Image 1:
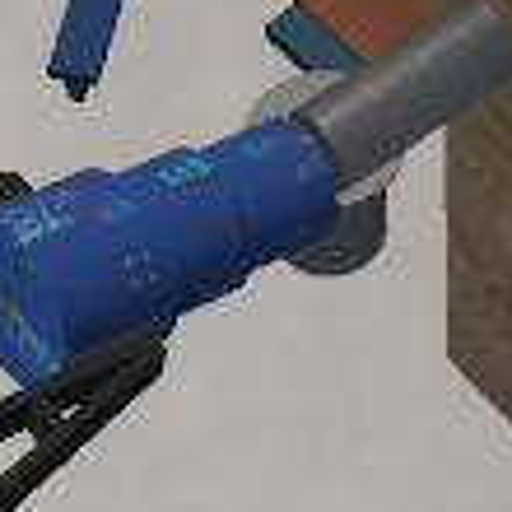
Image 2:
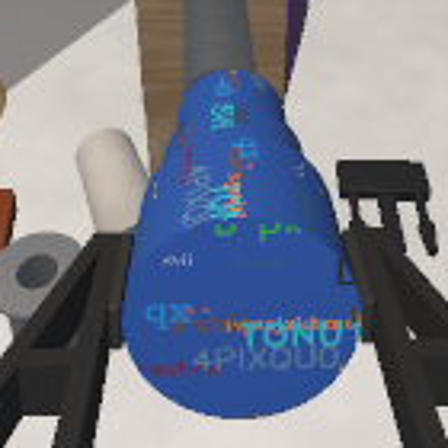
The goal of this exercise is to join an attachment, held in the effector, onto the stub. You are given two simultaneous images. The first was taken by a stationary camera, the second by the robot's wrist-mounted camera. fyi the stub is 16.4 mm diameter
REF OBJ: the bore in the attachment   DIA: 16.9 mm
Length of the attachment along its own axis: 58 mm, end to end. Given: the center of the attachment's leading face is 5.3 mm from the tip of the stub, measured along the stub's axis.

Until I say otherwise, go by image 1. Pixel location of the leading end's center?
(299, 178)
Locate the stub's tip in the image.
(317, 152)
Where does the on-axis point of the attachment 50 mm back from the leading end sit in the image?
(52, 287)
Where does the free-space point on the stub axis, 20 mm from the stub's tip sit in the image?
(223, 215)
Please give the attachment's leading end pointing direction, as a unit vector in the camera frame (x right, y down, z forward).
[0.76, -0.37, 0.54]
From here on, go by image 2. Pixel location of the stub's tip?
(222, 99)
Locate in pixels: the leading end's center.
(231, 118)
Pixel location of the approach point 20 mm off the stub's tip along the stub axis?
(227, 167)
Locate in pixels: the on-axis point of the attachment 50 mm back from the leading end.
(239, 280)
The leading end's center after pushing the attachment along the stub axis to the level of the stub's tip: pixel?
(229, 101)
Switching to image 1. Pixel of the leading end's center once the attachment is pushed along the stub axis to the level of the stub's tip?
(324, 161)
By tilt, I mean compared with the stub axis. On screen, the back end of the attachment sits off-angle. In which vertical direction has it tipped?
Up
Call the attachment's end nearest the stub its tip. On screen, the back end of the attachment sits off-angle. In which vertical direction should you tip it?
Down
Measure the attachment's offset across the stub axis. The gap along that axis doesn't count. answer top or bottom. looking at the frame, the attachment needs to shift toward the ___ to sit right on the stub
top
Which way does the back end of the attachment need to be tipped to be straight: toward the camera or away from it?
The back end needs to be tipped away from the camera.
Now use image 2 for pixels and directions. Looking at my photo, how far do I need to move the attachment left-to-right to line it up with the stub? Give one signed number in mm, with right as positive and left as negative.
-2 mm
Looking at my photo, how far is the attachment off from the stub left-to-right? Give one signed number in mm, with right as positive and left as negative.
+2 mm
